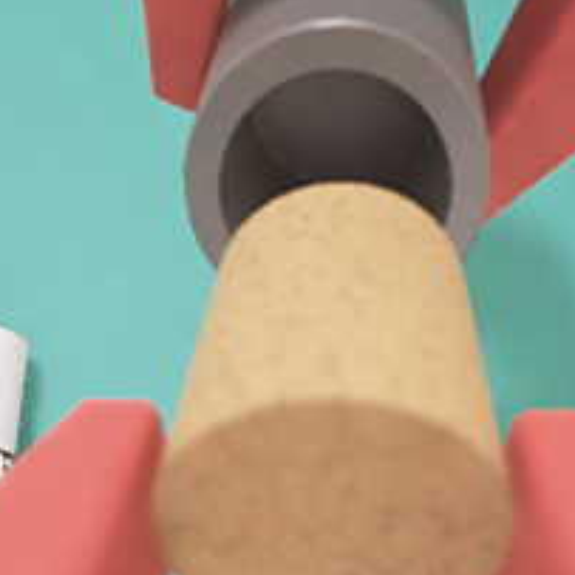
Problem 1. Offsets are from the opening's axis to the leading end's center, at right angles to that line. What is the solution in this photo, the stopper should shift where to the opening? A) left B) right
A
